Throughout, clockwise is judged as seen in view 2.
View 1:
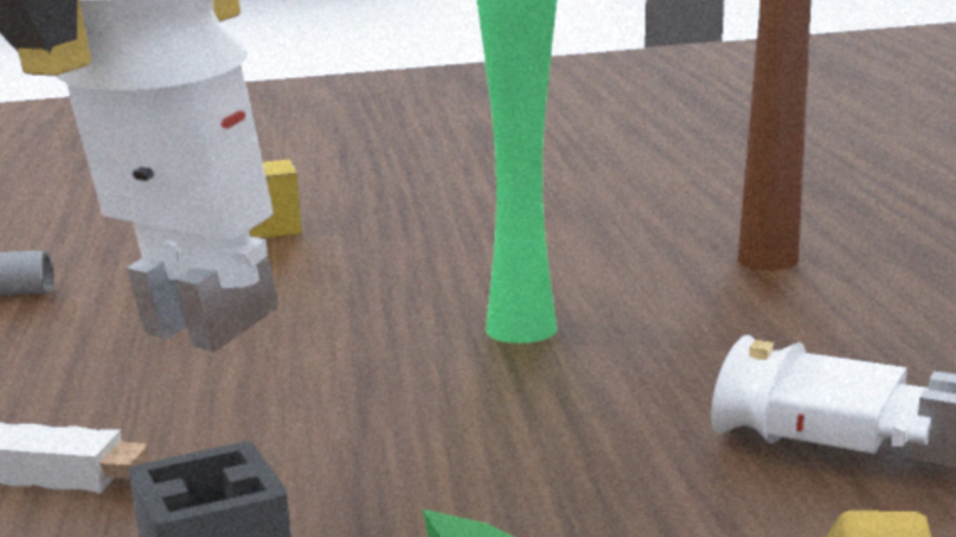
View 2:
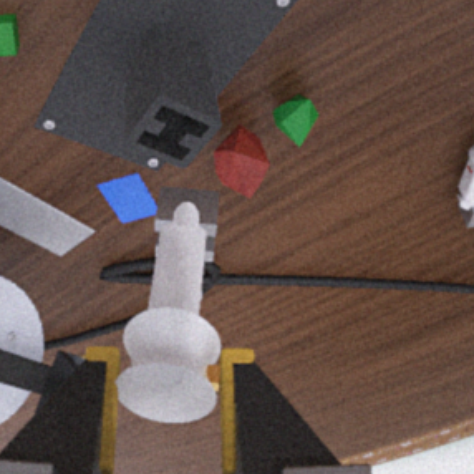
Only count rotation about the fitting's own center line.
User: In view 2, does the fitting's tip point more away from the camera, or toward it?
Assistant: away
